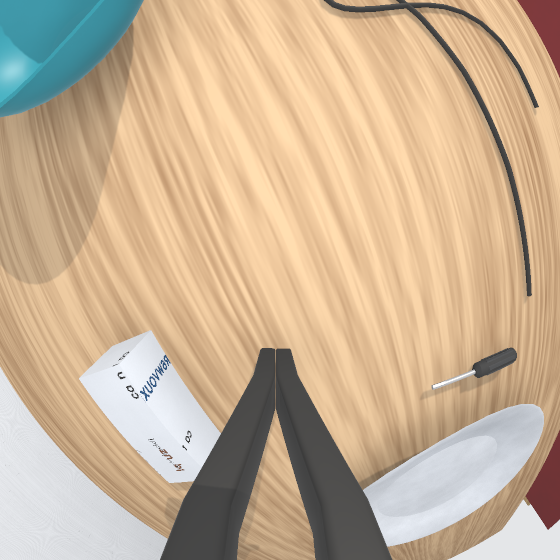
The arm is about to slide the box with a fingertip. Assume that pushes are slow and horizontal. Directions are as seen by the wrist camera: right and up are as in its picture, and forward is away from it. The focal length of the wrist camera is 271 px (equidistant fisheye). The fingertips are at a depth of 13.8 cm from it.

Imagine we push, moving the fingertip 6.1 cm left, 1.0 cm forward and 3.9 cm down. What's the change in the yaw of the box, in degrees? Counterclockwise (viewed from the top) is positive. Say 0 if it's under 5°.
-25

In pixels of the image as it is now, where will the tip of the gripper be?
(178, 414)

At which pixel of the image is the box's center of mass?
(157, 414)

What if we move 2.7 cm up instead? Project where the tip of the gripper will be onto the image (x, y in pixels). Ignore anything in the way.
(275, 317)

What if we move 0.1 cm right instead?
(276, 366)
